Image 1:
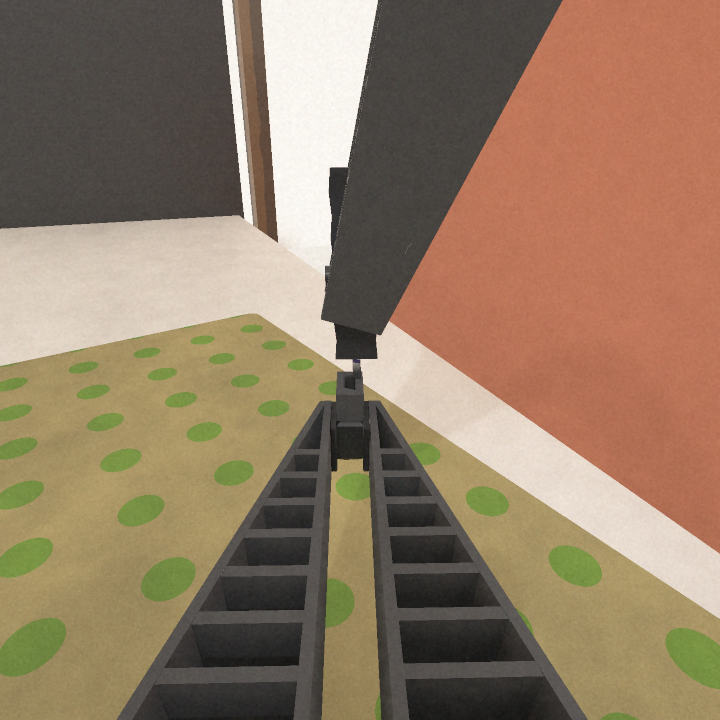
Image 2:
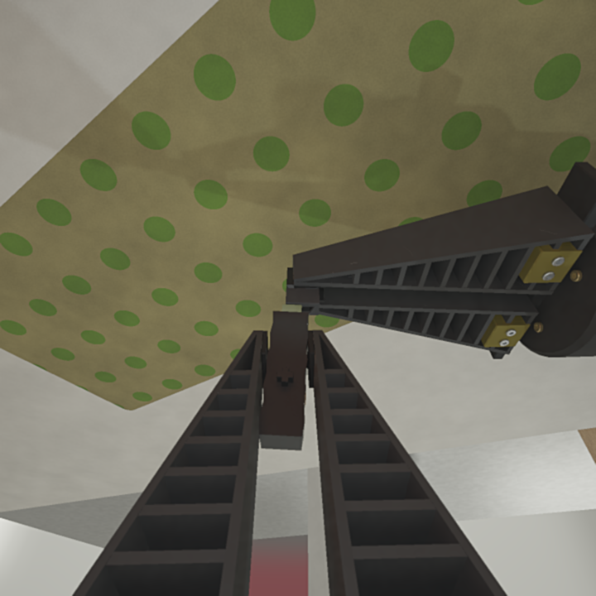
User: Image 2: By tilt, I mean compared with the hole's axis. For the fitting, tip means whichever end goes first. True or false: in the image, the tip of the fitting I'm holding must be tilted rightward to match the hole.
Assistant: False
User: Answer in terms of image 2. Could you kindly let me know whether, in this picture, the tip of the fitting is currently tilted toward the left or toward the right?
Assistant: The tip is tilted toward the right.
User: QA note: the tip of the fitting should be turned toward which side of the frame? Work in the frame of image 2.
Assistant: Left
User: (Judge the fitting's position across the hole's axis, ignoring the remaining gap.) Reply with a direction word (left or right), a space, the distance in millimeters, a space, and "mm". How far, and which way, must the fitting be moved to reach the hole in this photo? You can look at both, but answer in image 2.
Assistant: right 4.6 mm
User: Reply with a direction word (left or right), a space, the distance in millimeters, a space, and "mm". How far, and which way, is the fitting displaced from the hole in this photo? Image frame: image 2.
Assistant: left 4.6 mm
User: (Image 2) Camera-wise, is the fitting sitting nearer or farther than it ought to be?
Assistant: nearer
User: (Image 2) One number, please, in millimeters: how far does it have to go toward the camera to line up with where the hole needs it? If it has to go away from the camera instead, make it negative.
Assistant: -2.2 mm
